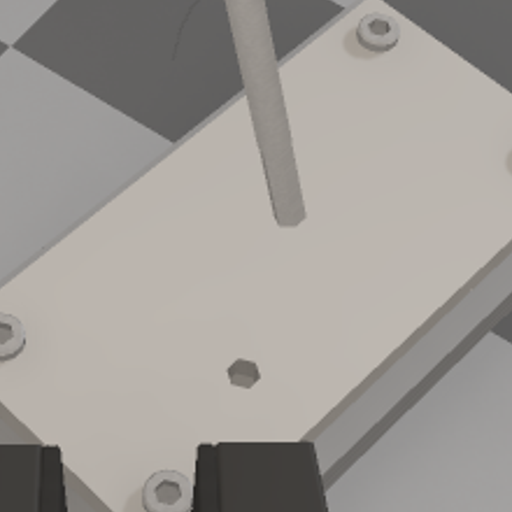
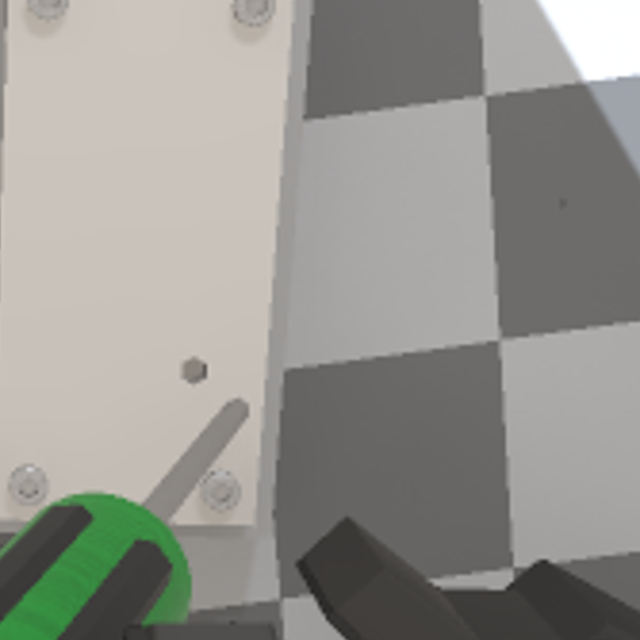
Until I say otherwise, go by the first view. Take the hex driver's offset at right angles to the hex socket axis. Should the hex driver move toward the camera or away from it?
toward

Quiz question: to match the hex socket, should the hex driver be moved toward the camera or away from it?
Toward it

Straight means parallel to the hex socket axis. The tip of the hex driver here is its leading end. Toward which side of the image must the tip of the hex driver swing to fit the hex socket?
Left

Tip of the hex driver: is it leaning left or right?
Right.

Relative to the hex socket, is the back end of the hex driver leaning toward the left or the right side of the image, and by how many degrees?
Toward the left side, 16.4 degrees

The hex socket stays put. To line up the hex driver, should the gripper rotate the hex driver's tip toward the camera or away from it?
Rotate the tip 10.6° away from the camera.

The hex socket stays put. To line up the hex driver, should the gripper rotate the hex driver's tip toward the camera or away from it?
Rotate the tip 10.6° away from the camera.

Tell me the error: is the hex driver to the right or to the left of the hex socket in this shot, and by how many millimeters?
To the right, 1.9 millimeters
